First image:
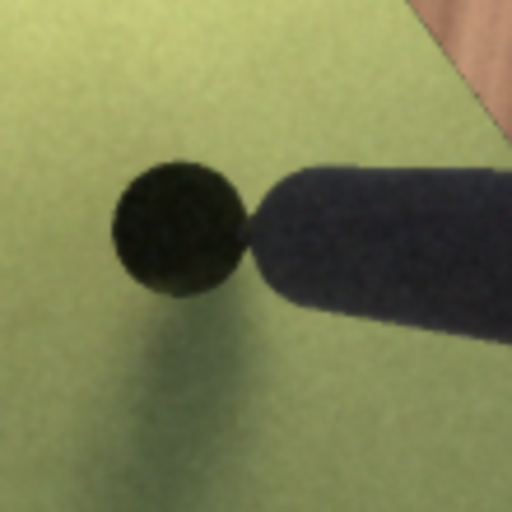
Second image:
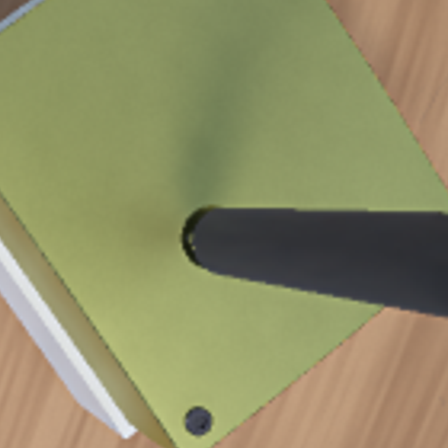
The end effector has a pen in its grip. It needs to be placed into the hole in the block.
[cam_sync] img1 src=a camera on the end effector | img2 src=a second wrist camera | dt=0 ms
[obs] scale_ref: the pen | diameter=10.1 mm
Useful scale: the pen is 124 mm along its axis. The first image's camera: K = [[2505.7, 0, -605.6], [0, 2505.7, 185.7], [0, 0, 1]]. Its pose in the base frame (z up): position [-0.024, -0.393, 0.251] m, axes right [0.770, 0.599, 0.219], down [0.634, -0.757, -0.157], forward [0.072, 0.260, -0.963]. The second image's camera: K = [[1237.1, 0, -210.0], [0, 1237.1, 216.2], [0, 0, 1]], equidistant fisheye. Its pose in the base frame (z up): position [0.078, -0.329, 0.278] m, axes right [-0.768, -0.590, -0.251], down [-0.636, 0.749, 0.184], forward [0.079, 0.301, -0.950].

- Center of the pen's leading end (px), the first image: (242, 230)
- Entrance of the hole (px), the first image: (180, 229)
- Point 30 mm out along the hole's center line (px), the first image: (316, 243)
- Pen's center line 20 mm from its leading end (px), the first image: (335, 239)
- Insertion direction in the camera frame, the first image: [0.02, -0.01, 1.00]
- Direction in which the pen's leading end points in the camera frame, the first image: [0.02, -0.01, 1.00]
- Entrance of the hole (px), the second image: (211, 237)
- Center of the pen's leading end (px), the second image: (189, 237)
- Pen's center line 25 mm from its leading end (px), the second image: (241, 243)
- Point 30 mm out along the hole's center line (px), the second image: (277, 244)
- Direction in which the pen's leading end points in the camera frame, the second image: [0.02, -0.01, 1.00]
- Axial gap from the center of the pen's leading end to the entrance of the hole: 1 mm
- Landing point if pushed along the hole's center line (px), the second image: (186, 237)
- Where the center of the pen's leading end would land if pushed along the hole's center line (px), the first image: (236, 229)

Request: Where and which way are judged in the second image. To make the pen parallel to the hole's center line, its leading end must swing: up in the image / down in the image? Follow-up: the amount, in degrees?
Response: 0°

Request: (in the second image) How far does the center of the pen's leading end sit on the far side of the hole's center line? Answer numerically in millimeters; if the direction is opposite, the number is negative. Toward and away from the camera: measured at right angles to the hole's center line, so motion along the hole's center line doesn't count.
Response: -4

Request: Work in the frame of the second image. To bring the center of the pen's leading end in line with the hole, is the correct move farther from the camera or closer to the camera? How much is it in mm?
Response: 4 mm farther
